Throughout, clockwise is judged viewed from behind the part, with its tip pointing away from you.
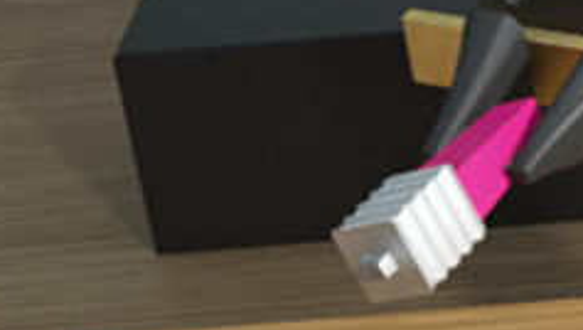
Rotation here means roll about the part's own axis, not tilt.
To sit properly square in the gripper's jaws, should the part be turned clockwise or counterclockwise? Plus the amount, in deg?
22° counterclockwise
